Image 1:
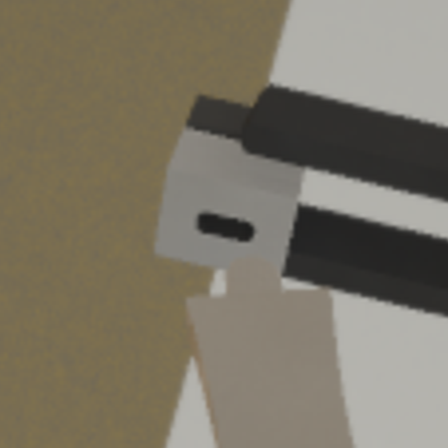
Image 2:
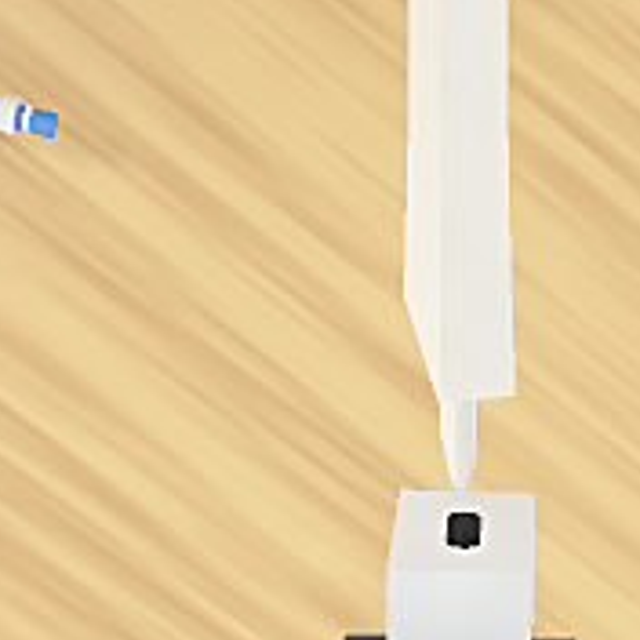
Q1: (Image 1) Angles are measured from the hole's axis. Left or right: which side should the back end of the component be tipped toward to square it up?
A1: Left
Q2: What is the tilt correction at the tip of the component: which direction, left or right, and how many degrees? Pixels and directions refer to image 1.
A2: Right, 12°
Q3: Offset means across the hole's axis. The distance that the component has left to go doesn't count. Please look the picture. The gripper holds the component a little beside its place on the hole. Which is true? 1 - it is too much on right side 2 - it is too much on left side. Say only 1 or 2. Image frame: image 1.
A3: 1
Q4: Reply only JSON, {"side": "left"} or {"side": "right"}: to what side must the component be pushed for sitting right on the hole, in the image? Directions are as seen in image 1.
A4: {"side": "left"}
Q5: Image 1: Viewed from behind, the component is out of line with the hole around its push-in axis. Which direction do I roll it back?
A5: Clockwise
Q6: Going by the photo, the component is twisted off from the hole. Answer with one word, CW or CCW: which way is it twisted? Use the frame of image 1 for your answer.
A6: CCW
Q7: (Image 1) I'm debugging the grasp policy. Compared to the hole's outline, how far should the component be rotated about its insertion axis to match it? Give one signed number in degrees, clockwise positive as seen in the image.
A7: 13°
